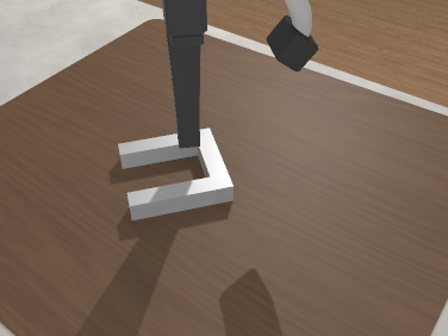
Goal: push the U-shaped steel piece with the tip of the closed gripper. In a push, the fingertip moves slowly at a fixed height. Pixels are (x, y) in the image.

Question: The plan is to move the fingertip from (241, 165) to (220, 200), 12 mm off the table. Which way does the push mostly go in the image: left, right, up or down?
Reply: down

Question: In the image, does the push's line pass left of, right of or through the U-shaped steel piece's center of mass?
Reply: Right of it

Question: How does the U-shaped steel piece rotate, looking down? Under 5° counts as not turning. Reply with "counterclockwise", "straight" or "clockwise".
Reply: clockwise
